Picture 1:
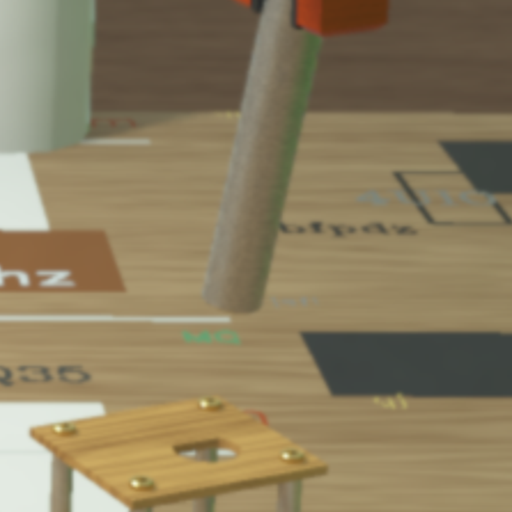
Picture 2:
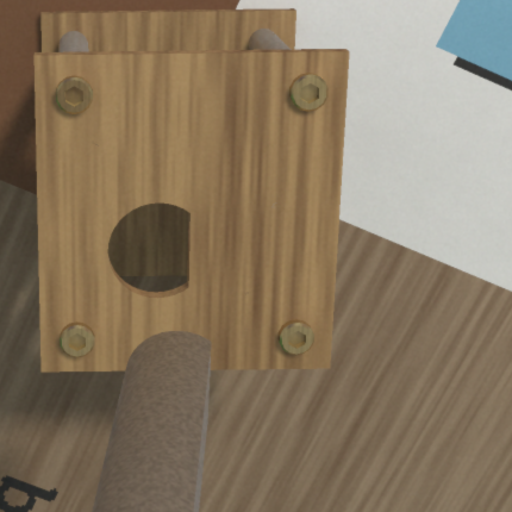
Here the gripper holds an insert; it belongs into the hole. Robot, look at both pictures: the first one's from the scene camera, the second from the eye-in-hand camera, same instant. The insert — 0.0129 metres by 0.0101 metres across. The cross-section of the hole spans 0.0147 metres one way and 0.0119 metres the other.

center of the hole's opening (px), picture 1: (206, 449)
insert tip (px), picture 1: (231, 301)
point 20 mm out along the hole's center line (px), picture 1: (211, 362)
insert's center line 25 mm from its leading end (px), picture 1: (254, 195)
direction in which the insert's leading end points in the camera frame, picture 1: [-0.13, 0.91, 0.40]
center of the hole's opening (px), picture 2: (158, 251)
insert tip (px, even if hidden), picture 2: (179, 376)
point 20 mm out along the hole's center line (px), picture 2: (169, 302)
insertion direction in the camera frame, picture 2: [0.00, -0.31, 0.95]
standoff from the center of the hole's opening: 0.033 m
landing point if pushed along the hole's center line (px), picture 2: (159, 278)
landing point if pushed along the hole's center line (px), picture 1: (223, 445)
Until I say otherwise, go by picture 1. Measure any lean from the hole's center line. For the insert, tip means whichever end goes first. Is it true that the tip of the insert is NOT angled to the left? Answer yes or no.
no
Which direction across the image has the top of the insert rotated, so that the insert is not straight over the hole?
Right
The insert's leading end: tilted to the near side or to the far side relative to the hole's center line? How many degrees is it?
6° to the far side
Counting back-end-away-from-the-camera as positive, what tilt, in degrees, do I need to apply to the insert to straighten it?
6 degrees
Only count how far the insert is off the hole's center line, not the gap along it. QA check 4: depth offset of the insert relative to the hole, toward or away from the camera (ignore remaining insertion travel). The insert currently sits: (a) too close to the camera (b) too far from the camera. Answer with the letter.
b
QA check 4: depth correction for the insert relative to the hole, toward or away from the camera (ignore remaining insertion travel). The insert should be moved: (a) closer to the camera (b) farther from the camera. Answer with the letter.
a
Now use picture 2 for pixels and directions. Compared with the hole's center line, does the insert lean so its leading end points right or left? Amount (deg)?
10° right
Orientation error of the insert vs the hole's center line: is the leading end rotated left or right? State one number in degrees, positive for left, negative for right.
-10
